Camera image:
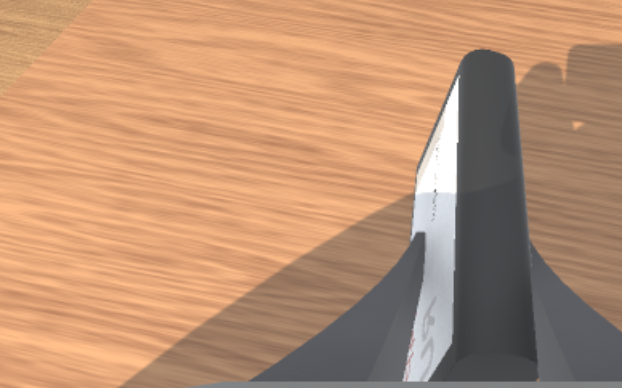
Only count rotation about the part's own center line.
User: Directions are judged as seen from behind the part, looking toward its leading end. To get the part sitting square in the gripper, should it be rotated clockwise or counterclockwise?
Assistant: Counterclockwise
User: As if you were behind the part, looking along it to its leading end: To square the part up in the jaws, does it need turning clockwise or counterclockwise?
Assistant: Counterclockwise
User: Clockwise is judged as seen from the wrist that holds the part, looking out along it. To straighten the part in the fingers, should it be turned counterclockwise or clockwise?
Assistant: Counterclockwise
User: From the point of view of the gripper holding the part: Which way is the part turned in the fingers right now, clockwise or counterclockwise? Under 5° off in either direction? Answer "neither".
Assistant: Clockwise
